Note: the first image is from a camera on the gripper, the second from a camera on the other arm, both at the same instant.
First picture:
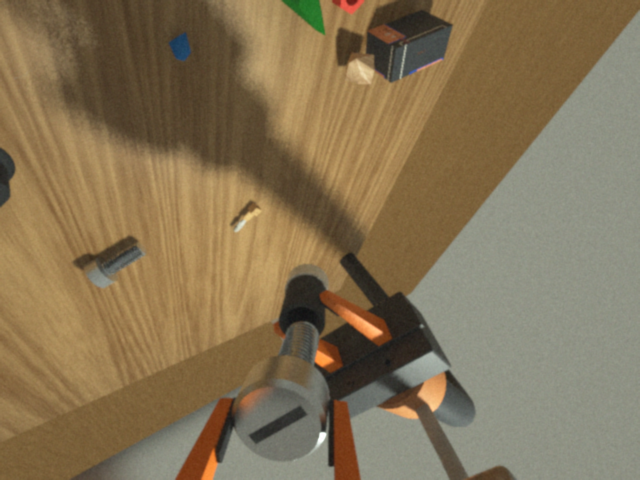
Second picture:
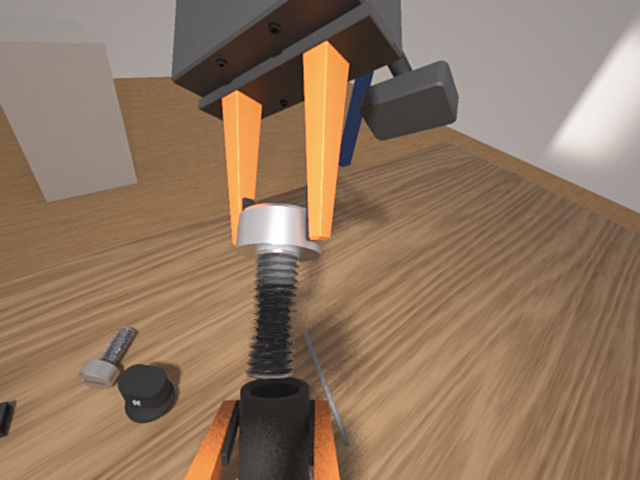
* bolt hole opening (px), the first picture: (301, 322)
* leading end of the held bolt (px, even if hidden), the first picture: (303, 335)
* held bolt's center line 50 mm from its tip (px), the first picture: (286, 393)
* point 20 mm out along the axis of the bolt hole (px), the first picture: (298, 344)
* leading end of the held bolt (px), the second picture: (269, 375)
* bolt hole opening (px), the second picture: (275, 386)
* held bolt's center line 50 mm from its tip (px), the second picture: (278, 255)
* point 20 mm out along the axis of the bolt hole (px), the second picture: (276, 337)
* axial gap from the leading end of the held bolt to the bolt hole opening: 6.0 mm
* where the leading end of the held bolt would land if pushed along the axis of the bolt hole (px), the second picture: (269, 390)
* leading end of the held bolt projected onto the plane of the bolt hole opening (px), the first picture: (303, 329)
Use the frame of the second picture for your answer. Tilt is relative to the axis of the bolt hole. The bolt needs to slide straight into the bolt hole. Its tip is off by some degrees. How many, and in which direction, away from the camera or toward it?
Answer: 8 degrees, toward the camera.
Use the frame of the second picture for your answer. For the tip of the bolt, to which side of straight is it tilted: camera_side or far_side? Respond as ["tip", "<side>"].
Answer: ["tip", "camera_side"]
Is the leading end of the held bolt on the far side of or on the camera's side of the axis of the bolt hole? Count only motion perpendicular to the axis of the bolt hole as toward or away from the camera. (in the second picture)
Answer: camera's side
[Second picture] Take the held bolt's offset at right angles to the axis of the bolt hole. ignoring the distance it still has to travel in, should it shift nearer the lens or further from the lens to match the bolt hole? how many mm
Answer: further from the lens, 4.3 mm
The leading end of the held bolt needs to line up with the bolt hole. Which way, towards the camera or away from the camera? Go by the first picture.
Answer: towards
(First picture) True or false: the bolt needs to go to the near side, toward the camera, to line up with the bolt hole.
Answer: True
